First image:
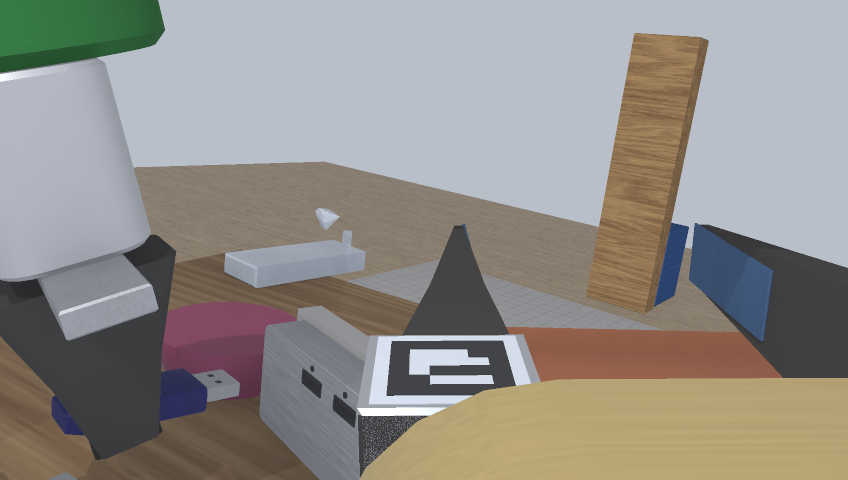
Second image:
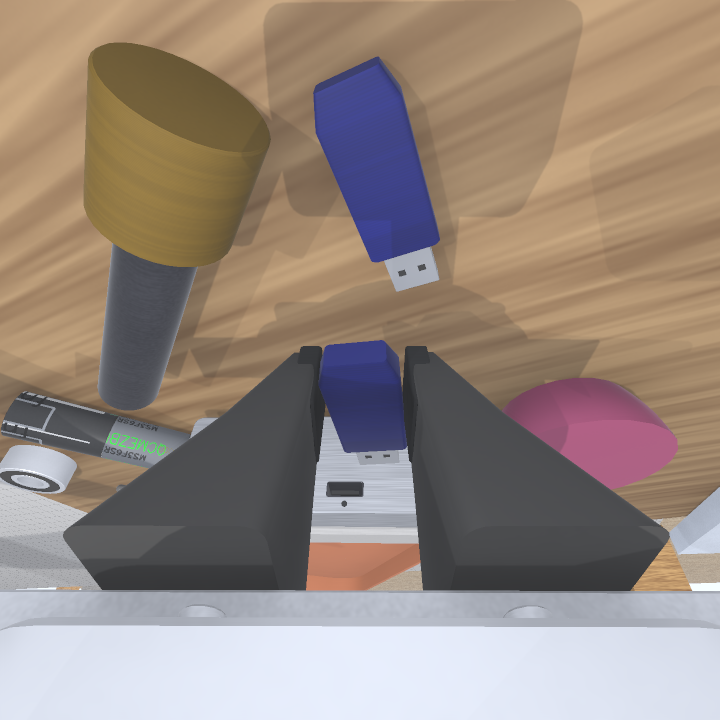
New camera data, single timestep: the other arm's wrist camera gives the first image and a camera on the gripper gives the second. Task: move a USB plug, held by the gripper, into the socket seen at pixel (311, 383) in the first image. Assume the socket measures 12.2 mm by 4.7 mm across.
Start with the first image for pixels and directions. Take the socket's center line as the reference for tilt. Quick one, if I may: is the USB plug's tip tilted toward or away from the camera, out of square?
Away
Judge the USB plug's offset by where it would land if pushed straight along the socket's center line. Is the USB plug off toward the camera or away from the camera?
away from the camera
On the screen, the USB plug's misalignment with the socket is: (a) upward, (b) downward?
(a) upward
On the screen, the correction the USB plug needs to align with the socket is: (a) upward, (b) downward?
(b) downward
